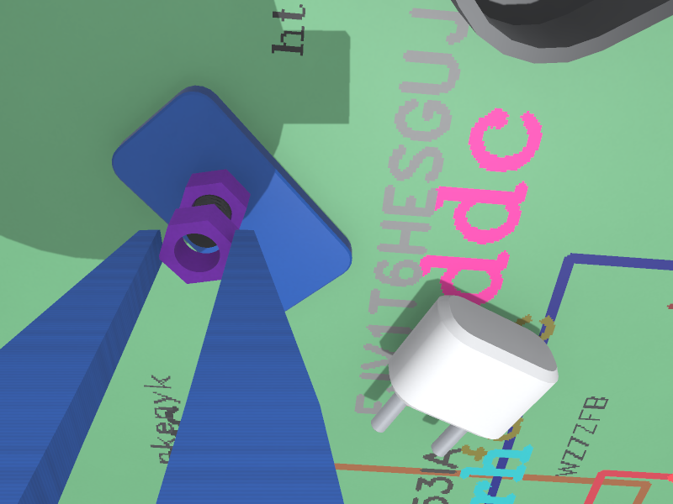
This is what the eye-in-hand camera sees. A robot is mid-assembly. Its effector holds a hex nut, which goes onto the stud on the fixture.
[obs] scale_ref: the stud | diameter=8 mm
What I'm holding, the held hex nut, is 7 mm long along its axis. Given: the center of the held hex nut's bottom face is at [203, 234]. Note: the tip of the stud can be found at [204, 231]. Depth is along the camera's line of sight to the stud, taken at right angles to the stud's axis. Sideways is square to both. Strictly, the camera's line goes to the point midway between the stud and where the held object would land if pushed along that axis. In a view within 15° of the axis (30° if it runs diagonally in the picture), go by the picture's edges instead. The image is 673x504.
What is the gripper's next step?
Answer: It's lined up and straight, so push it straight on.
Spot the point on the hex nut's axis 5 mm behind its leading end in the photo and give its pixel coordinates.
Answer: [198, 248]
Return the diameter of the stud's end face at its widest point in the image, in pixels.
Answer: 40 px
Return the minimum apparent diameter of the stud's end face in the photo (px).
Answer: 33 px
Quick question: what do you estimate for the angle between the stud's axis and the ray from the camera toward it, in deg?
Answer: 32°
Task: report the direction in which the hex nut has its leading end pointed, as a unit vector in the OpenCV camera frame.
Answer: [0.00, -0.52, 0.85]
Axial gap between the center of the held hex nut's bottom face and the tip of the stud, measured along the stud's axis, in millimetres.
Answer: 1.1 mm
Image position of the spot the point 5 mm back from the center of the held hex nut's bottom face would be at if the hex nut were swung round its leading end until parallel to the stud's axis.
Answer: [198, 248]
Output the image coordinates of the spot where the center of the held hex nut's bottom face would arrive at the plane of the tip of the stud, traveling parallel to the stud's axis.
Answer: [204, 231]
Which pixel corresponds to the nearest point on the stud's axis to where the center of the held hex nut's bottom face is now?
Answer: [203, 234]
